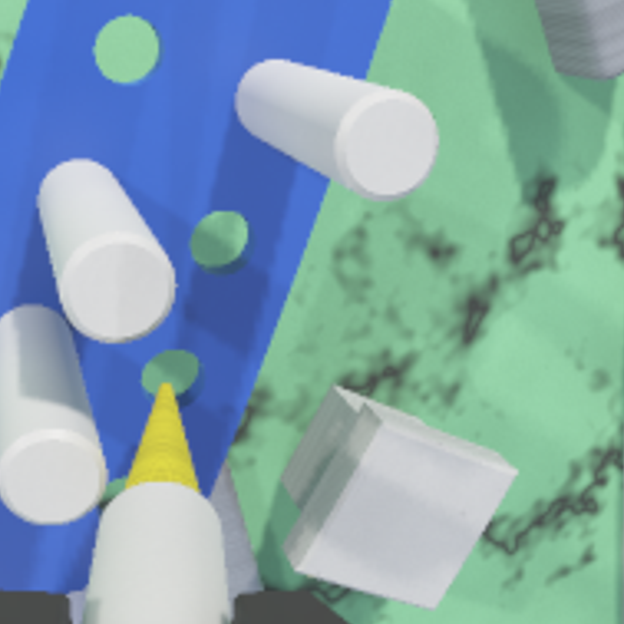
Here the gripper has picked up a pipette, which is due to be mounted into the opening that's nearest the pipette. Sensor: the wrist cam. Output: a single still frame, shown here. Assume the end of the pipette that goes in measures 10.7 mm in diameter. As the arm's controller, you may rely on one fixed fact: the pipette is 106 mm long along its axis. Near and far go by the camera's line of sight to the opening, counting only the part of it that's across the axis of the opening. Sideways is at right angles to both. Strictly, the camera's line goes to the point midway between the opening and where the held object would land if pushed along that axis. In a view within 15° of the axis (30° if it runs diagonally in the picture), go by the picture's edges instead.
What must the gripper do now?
Tilt the pipette's tail end 7° right and 9° away from the camera, pivoting on its tip. Shift the pipette 0.2 cm right and 0.4 cm away from the camera. Then guide it straight in.
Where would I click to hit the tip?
(165, 388)
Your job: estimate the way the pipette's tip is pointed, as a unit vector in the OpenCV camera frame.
[0.02, -0.02, 1.00]
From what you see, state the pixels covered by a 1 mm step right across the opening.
5.8
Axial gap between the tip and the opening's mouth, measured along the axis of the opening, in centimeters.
1.1 cm
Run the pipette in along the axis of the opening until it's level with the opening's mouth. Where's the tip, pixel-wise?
(155, 365)
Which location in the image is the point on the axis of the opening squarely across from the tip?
(185, 403)
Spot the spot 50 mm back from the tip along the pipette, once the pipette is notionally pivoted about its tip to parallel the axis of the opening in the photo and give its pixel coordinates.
(239, 547)
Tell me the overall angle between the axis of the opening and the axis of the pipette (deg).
12°
